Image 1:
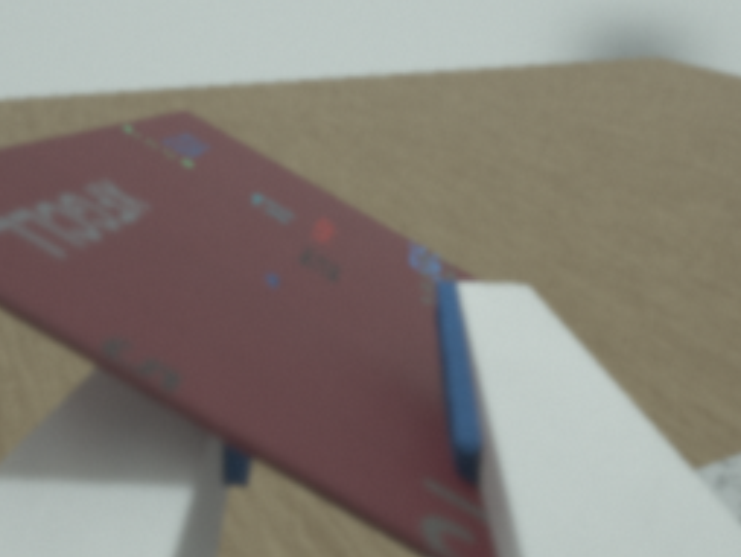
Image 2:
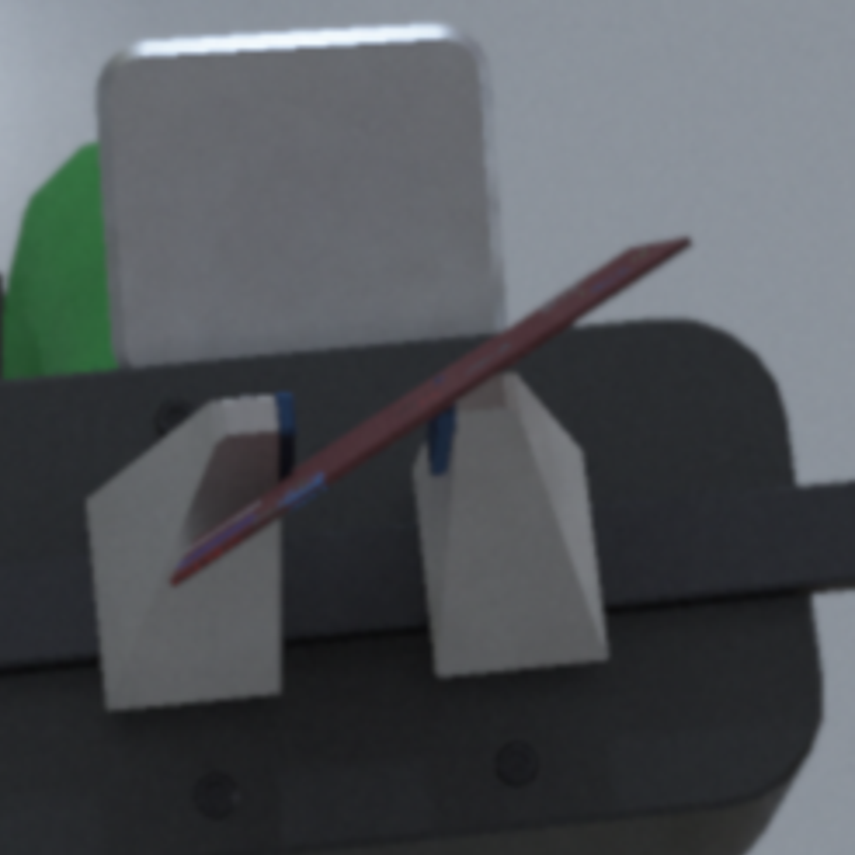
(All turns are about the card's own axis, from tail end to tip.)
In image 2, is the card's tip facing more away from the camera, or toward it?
toward
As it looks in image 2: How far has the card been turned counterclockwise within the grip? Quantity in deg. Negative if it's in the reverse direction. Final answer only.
28
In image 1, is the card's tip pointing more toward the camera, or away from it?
away
